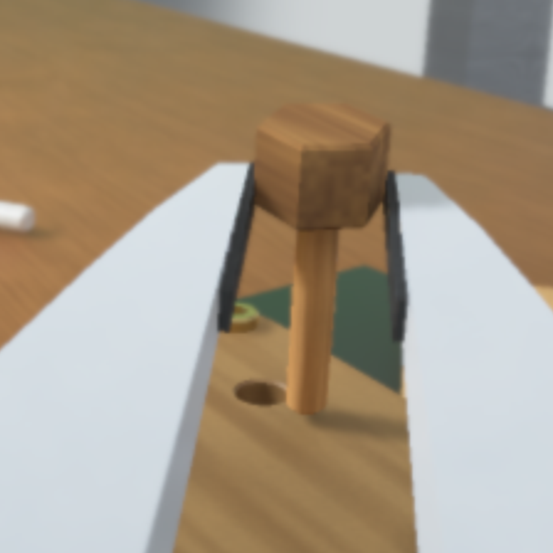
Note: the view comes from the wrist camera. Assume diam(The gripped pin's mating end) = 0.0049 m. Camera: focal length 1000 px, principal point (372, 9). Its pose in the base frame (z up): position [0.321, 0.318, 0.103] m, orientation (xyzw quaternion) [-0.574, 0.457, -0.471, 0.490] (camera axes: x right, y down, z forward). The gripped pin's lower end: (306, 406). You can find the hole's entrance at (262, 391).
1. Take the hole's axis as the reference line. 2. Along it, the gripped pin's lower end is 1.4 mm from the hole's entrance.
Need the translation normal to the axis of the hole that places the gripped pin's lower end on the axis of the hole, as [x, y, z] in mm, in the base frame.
[4.6, 6.5, 0.0]
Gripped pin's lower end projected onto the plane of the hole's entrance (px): (305, 416)
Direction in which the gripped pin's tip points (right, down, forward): [-0.07, 0.97, 0.25]
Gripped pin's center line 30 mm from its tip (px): (321, 175)
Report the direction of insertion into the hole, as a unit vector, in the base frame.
[0.00, 0.00, -1.00]
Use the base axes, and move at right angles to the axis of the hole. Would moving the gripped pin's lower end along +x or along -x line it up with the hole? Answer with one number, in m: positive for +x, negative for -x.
0.0046
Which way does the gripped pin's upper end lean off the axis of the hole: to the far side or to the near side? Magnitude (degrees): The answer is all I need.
Near side, 10°
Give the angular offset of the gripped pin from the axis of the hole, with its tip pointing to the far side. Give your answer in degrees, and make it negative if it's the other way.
10
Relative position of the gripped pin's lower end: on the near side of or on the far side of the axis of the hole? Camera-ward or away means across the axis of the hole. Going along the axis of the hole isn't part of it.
Near side
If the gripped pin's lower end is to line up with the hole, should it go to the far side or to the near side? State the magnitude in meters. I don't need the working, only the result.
Far side, 0.0057 m
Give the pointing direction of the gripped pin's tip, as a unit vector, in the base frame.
[0.18, 0.01, -0.98]
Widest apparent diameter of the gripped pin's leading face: 28 px
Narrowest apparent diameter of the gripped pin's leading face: 18 px
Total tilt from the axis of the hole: 10°
